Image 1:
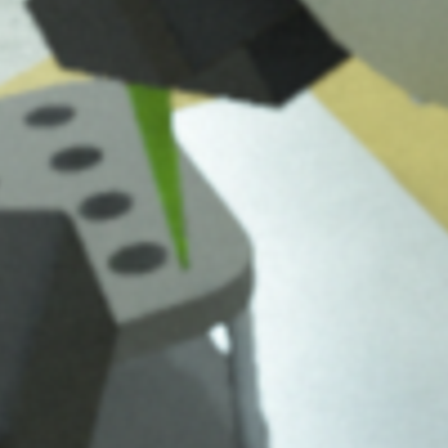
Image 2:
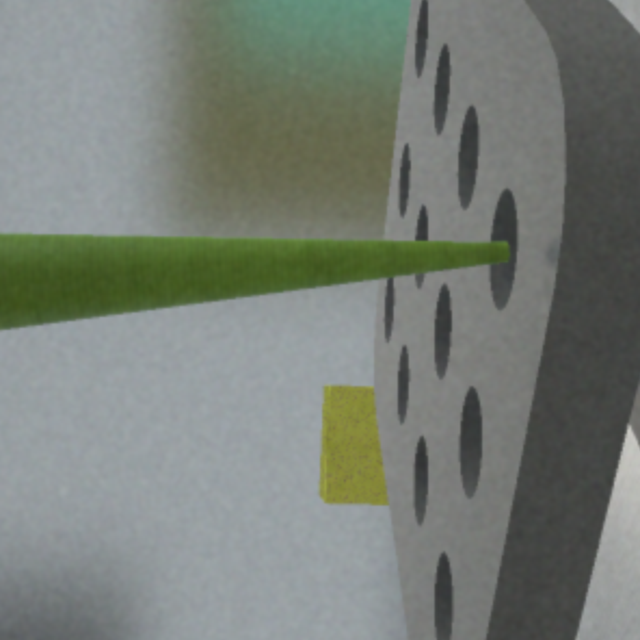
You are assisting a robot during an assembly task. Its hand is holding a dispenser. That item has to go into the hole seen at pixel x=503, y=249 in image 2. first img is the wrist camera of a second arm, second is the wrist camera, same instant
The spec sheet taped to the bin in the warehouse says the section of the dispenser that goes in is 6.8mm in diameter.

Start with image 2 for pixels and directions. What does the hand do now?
Tilt the dispenser's tail end 6° toward the top of the picture, pivoting on its tip. Shift the dispenser 11 mm to the far side. Then push it straight in.
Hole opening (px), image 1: (138, 258)
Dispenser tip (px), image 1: (185, 268)
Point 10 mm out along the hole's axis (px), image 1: (132, 205)
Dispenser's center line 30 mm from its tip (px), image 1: (153, 109)
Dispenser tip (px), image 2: (507, 252)
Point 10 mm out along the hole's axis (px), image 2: (377, 242)
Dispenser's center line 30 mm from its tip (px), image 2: (64, 277)
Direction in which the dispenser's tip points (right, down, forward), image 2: [0.99, -0.06, 0.14]
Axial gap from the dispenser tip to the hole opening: 2 mm
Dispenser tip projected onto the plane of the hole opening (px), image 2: (537, 253)
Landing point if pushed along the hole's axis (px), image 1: (186, 280)
